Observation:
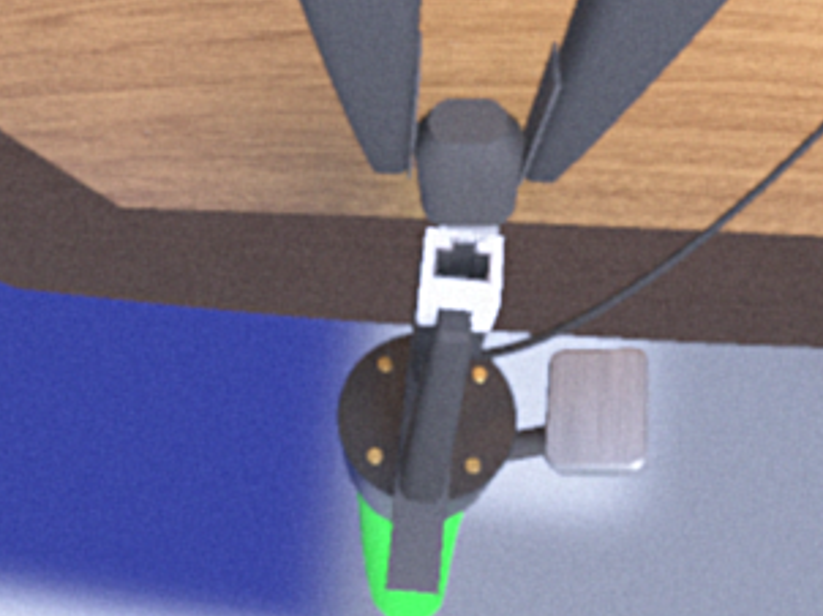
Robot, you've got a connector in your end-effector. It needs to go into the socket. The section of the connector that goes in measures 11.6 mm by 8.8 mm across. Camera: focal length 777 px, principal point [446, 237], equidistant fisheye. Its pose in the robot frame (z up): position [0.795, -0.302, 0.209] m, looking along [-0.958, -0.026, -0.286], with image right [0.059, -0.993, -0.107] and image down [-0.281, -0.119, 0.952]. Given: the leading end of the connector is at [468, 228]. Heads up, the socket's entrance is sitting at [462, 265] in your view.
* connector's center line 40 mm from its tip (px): [468, 131]
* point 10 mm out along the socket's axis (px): [467, 243]
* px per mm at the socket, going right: 4.7
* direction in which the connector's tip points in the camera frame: [0.03, 0.38, 0.92]
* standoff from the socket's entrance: 7 mm
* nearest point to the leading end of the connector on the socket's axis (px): [466, 250]
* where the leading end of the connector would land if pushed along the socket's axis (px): [465, 244]
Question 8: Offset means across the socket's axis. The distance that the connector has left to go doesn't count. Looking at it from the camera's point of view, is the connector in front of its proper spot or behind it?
behind
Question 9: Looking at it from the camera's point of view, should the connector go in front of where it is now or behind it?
front
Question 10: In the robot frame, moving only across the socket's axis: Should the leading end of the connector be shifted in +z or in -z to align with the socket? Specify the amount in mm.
+z, 5 mm
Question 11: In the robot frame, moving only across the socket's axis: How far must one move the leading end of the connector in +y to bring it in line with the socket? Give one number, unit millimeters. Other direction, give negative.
0
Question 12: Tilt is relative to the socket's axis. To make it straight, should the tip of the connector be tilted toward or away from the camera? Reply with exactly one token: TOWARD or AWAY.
TOWARD
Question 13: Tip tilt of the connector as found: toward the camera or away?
As found, the tip is tilted 7° away from the camera.
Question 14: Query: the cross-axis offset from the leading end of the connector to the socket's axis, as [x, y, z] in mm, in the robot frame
[1.1, 0.1, 5.0]
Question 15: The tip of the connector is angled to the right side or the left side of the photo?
It is angled to the right side.
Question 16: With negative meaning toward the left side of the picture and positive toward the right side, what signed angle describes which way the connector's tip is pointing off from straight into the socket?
+5°
